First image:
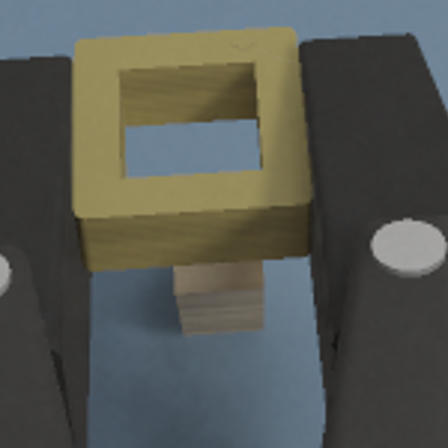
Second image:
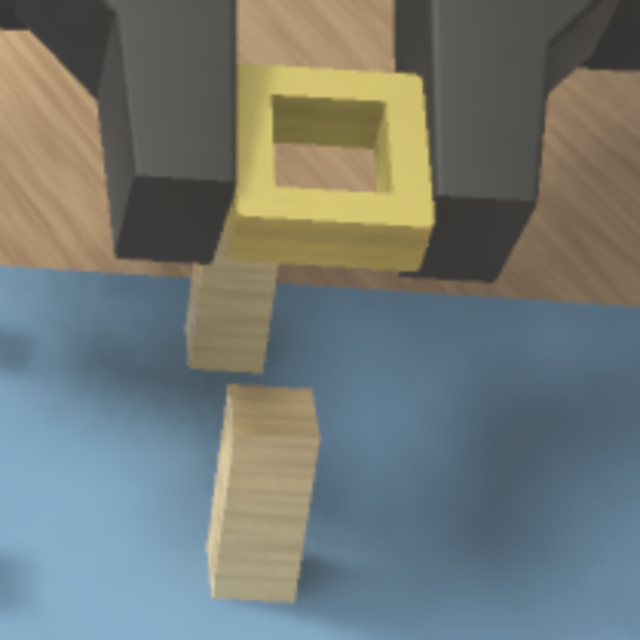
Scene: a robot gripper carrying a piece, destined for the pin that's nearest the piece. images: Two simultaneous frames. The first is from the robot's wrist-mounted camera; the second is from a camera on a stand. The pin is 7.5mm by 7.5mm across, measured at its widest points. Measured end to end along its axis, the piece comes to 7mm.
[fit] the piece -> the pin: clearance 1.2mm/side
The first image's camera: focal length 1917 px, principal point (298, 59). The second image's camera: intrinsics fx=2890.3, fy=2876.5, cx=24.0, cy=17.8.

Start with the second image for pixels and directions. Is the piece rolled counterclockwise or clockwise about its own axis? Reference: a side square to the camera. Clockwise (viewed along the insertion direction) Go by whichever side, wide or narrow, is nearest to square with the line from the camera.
counterclockwise
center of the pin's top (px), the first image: (217, 247)
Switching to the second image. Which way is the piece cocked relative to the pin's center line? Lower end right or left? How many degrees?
3° left
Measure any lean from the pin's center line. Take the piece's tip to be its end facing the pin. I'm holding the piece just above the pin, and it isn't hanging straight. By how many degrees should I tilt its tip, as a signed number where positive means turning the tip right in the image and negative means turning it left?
3°
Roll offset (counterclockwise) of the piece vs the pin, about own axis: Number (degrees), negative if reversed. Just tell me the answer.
0
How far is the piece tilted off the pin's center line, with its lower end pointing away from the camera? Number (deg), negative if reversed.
22
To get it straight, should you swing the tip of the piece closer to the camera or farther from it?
closer
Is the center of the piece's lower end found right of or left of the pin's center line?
right
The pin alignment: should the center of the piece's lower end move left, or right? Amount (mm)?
1.2 mm left
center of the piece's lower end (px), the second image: (319, 190)
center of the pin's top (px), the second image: (273, 411)
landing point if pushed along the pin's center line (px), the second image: (286, 411)
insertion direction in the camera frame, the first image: [-0.02, 0.33, 0.95]
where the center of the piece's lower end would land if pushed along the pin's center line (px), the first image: (203, 248)
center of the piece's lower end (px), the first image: (193, 175)
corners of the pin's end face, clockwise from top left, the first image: (170, 207), (258, 201), (264, 288), (175, 294)
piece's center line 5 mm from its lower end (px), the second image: (328, 155)
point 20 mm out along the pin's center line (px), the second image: (301, 221)
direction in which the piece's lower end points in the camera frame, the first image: [0.01, 0.65, 0.76]
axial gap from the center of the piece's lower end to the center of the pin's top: 23.2 mm
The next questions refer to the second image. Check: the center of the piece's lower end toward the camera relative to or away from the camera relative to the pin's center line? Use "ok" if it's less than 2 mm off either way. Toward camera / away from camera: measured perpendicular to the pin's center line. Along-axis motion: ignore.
ok
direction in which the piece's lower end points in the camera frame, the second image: [-0.07, 0.65, 0.76]
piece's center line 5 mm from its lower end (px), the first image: (190, 132)
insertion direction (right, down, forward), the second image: [-0.08, 0.88, 0.46]
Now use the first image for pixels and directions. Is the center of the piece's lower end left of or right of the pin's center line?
left
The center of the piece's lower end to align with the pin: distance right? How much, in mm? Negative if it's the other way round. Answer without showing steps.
1.2
